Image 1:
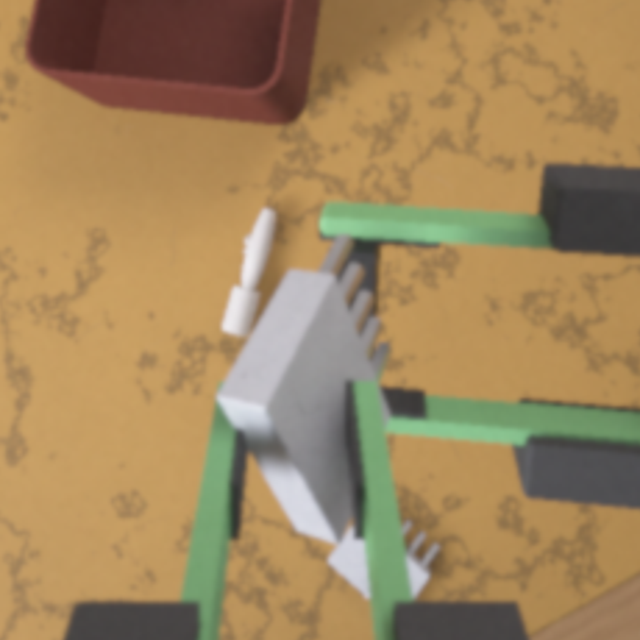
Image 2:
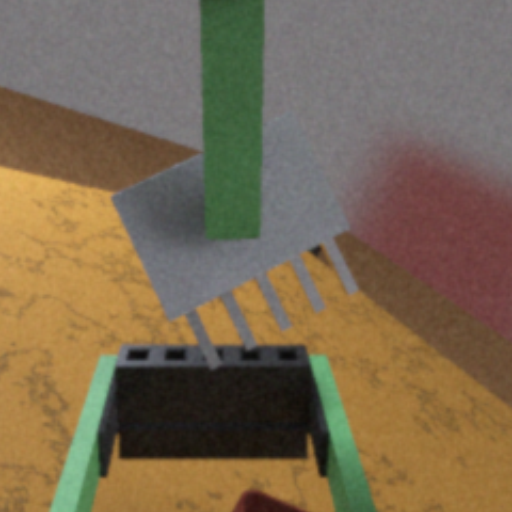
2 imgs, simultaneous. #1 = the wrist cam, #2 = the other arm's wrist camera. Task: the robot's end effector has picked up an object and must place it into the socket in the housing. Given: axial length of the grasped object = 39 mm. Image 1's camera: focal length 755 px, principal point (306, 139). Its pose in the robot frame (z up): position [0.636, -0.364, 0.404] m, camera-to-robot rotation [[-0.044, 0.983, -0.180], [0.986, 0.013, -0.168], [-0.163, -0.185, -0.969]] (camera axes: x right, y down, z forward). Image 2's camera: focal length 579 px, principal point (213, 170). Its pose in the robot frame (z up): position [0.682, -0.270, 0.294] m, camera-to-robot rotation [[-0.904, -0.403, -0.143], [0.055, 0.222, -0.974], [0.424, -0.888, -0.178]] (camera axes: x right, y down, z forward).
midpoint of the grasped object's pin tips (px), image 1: (367, 295)
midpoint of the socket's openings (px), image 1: (351, 339)
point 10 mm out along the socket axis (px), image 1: (345, 364)
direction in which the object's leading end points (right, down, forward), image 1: [0.41, -0.62, 0.67]
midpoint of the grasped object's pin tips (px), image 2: (285, 328)
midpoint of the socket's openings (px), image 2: (213, 354)
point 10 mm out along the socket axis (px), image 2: (213, 311)
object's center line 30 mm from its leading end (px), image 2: (220, 196)
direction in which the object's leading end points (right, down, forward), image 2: [0.44, 0.90, -0.06]
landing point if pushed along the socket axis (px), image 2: (284, 363)
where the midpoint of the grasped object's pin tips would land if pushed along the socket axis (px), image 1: (370, 278)

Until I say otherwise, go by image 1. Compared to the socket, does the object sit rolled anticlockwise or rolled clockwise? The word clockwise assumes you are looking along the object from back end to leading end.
anticlockwise

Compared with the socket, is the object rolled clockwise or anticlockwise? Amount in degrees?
anticlockwise, 11.9°

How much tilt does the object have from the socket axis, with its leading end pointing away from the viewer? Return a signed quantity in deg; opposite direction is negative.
-28.7

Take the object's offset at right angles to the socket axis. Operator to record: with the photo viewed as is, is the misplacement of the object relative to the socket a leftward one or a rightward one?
Rightward

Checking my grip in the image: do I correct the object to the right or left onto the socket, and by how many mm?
Left, 1 mm

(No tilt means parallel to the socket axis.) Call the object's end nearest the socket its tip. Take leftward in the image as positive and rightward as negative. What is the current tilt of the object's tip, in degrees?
-11.2°

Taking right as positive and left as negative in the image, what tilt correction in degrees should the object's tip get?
-11.2°

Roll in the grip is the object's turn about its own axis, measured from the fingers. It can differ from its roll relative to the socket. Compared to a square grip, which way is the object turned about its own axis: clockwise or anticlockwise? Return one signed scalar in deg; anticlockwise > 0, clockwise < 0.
19.4

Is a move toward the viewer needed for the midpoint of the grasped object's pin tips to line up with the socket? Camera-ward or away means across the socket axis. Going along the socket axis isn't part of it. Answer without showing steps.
no

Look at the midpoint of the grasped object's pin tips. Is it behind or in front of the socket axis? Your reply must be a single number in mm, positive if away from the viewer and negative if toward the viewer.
-15
